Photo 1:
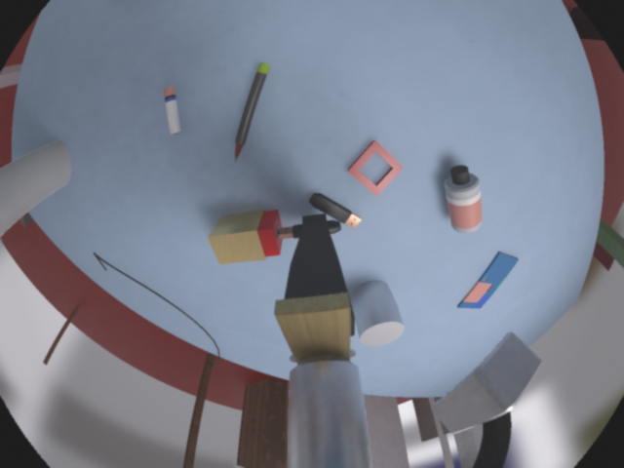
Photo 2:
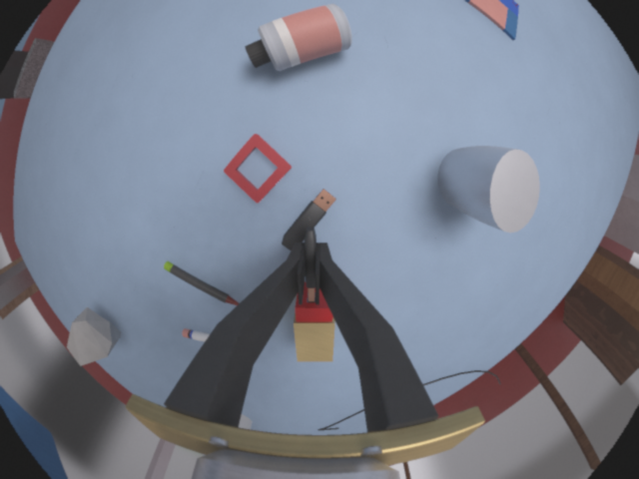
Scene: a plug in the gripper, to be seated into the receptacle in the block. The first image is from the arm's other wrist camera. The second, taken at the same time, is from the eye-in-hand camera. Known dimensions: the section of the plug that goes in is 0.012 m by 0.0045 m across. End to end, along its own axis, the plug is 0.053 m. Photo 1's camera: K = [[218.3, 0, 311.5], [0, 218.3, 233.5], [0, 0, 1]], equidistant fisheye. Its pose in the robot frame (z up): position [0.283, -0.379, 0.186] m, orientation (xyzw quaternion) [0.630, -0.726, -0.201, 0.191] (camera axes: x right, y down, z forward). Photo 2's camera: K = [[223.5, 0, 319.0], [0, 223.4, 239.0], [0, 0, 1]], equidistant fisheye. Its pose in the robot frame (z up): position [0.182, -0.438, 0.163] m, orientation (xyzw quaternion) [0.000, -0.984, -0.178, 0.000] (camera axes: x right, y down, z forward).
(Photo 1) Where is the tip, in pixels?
(279, 233)
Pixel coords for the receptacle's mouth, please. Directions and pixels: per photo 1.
(277, 232)
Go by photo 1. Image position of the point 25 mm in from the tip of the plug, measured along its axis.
(308, 229)
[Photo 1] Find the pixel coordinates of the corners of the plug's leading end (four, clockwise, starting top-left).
(280, 227), (281, 232), (279, 239), (278, 235)
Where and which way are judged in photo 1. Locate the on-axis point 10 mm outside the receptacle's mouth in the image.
(289, 230)
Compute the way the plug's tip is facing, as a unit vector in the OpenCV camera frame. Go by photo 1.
[-0.99, 0.13, 0.05]
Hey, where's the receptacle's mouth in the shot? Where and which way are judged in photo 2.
(311, 297)
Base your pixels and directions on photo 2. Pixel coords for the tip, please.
(311, 297)
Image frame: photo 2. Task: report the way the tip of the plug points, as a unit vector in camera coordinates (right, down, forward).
[0.00, 0.94, 0.35]
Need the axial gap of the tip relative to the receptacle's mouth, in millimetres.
1.9
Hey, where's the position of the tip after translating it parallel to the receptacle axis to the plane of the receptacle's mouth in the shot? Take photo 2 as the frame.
(311, 299)
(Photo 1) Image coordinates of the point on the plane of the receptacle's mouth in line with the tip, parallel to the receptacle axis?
(277, 233)
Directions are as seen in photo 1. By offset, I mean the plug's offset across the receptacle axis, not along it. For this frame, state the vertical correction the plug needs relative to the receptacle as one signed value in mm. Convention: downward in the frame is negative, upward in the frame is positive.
+1.4 mm
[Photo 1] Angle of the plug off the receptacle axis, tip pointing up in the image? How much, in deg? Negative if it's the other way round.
0
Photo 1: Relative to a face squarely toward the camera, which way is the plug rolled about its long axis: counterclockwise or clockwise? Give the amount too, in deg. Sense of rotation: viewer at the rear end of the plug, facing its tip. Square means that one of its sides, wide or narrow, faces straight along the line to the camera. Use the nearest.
Can't tell exactly from this view: somewhere between 26° counterclockwise and 60° counterclockwise. A closer look or another angle would help.
